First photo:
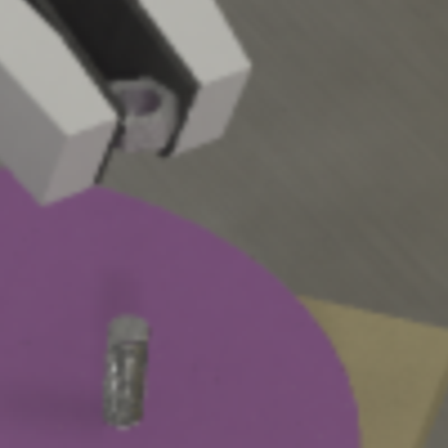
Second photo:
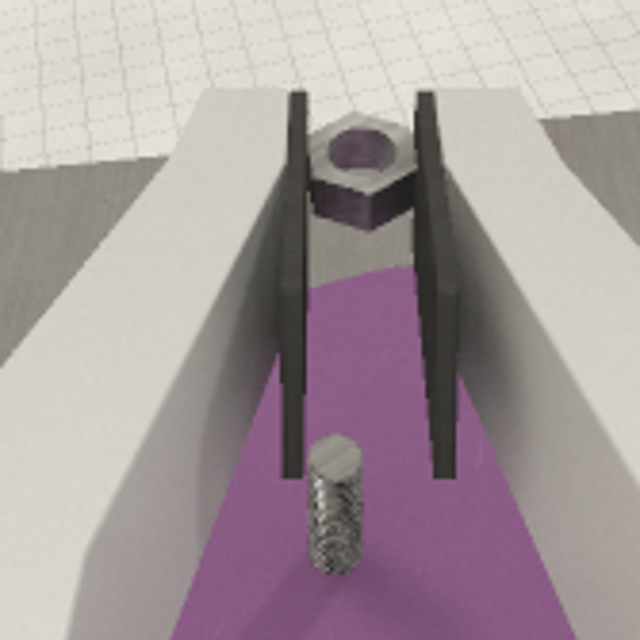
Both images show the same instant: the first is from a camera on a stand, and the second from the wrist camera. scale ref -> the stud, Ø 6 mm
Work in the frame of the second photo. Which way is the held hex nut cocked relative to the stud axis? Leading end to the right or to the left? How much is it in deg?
0°
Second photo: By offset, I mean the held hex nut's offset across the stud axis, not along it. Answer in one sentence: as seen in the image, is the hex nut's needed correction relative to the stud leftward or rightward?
Its needed correction is leftward.
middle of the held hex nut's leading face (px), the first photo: (135, 130)
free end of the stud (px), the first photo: (129, 327)
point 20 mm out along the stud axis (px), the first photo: (137, 220)
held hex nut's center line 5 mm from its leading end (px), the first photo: (138, 102)
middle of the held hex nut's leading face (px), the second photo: (361, 191)
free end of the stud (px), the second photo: (335, 456)
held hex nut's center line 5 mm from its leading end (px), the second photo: (362, 152)
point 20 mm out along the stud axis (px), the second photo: (335, 329)
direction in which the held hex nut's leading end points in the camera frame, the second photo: [0.00, 0.80, 0.60]
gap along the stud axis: 37.8 mm
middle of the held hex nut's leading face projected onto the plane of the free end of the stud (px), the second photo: (357, 447)
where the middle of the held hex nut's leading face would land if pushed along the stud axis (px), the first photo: (119, 337)
